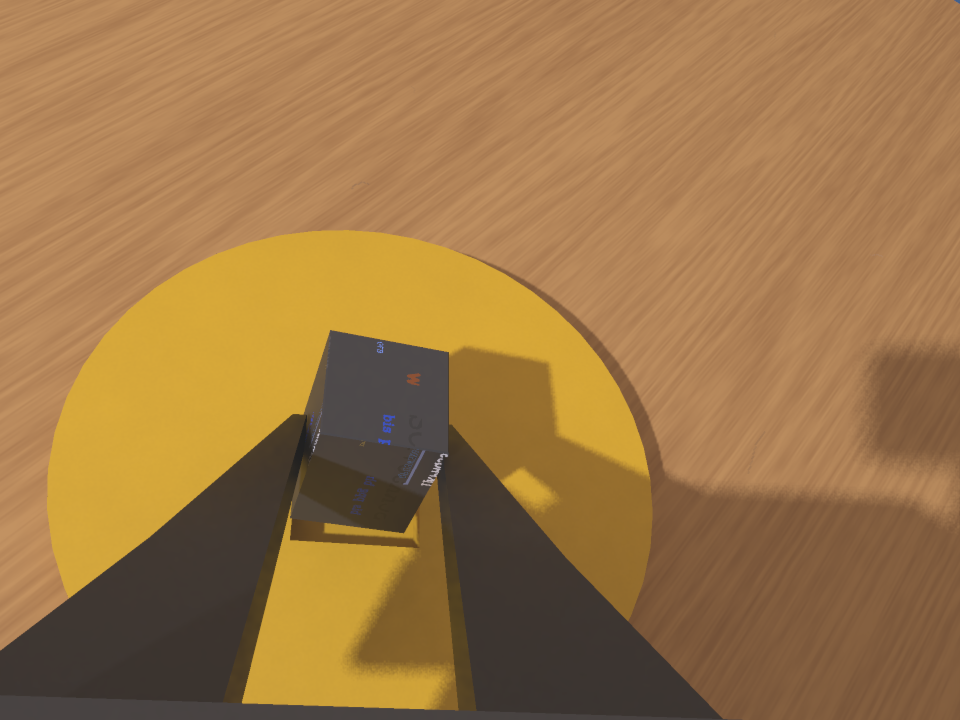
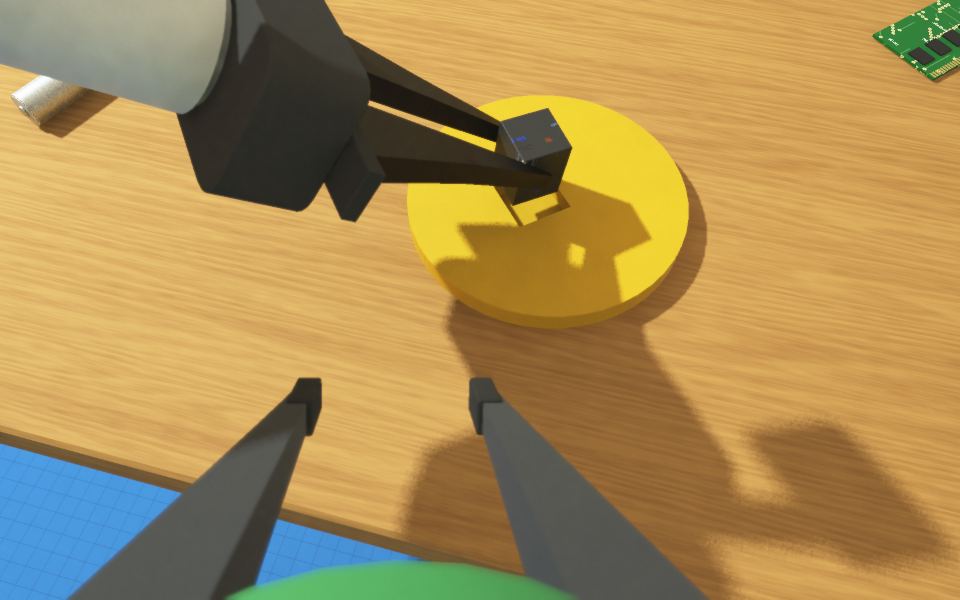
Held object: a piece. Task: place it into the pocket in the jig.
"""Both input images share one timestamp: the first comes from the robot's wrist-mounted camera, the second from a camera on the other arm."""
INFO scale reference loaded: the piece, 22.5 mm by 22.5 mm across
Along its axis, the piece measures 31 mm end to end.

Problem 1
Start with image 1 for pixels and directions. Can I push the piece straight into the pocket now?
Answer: No. Swing the piece's back end 5° left and 5° to the near side, pivoting on its leading end. Shift the piece 0.0019 m right and 0.0036 m to the far side. Then push it straight in.
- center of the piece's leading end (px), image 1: (351, 476)
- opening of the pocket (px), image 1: (358, 485)
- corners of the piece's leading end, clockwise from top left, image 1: (301, 421), (406, 438), (403, 534), (289, 518)
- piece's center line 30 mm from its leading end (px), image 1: (386, 393)
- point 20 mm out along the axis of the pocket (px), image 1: (369, 441)
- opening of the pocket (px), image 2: (531, 196)
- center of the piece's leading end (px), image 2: (524, 179)
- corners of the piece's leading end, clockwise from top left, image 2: (491, 167), (535, 154), (557, 192), (512, 206)
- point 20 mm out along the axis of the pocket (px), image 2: (534, 167)
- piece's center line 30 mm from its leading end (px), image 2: (535, 135)
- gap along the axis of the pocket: 0.0105 m
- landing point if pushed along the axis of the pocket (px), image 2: (523, 194)
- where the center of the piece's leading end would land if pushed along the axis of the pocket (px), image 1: (346, 498)

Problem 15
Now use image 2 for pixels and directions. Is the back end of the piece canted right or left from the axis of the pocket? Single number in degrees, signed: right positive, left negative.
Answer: 6

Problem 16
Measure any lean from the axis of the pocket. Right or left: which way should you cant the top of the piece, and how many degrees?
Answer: Left, 6 degrees

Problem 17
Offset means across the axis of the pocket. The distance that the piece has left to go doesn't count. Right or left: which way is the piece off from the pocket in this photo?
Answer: It's off to the left.

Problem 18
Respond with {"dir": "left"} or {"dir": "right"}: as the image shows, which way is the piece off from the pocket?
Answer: {"dir": "left"}
